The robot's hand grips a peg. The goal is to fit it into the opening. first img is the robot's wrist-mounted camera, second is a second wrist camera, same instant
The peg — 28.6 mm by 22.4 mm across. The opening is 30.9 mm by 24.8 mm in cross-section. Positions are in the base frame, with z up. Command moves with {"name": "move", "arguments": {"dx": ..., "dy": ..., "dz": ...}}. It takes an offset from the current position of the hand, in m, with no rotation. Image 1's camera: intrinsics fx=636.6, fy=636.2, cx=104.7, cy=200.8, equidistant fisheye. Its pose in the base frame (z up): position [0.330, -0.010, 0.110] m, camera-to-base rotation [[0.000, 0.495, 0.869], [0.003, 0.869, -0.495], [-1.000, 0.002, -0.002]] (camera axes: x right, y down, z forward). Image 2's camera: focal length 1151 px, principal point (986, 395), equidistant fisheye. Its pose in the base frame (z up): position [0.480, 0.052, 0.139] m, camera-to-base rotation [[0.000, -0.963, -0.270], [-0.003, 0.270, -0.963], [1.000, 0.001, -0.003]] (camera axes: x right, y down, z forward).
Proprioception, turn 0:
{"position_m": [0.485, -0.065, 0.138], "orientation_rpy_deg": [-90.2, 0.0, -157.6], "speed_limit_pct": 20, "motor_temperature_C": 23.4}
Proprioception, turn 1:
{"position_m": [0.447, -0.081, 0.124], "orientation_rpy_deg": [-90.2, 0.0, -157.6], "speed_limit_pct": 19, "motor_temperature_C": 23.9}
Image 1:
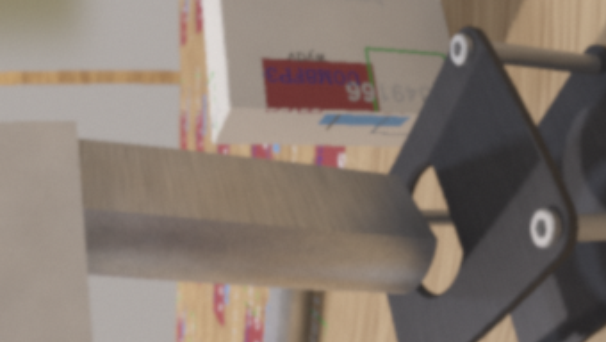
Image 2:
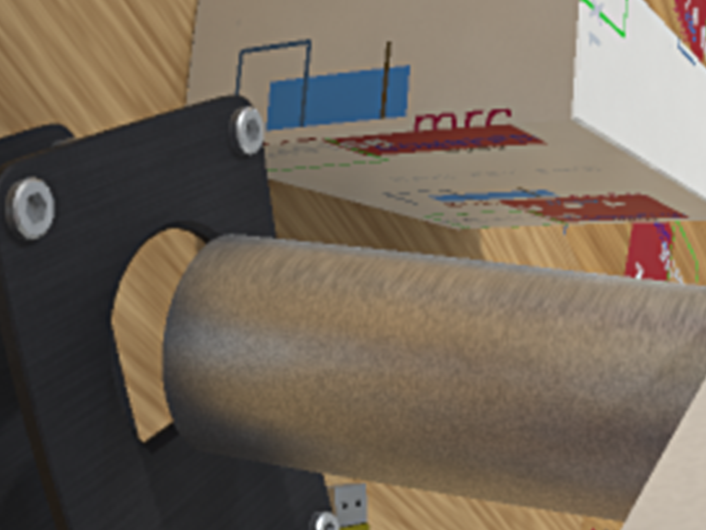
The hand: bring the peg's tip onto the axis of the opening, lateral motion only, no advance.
{"name": "move", "arguments": {"dx": 0.000, "dy": -0.001, "dz": 0.000}}
